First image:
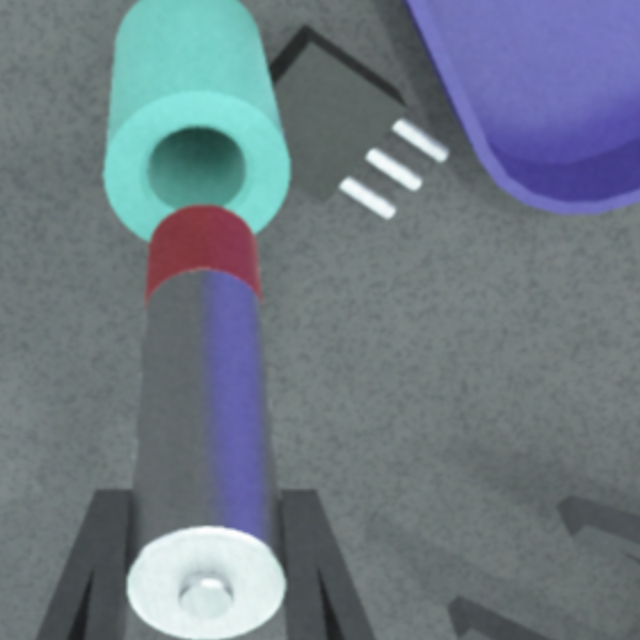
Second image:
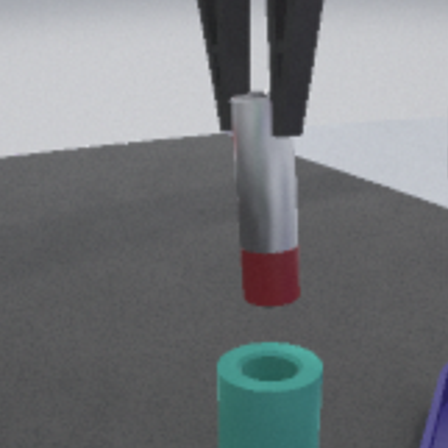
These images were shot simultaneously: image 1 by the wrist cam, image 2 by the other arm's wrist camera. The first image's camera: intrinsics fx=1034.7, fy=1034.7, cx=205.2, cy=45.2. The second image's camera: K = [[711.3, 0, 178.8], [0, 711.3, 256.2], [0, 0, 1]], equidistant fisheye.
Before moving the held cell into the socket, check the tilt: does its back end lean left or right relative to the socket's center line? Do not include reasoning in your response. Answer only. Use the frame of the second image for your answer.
Left

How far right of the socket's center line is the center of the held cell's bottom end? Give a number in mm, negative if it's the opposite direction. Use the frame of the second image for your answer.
0.2

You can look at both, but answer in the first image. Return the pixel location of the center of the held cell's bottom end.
(202, 247)

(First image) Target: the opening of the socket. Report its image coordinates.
(197, 174)

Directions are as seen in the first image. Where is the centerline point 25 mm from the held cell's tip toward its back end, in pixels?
(204, 384)

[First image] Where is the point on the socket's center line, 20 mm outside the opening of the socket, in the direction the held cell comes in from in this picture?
(202, 252)

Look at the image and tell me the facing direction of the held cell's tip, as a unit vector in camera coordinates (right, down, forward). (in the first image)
[-0.01, -0.43, 0.90]

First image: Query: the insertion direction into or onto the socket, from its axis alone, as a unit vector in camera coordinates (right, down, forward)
[-0.04, -0.40, 0.92]

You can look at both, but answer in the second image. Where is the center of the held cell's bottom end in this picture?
(271, 297)

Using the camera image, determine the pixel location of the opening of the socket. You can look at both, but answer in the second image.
(270, 365)

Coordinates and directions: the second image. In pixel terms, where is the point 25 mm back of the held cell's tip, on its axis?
(266, 200)

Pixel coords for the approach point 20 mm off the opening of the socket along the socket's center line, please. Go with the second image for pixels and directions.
(271, 294)

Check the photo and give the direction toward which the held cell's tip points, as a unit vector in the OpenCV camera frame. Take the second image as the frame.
[0.09, 0.95, 0.31]

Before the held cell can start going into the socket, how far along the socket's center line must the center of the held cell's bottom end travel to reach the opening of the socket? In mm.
19.3 mm

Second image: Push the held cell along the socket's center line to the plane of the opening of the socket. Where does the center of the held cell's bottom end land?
(270, 365)

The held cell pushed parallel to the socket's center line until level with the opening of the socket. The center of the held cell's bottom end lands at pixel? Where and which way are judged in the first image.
(197, 173)

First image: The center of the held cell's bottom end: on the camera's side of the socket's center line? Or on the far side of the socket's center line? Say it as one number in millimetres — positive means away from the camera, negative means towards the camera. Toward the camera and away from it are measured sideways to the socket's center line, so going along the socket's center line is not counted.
-0.2
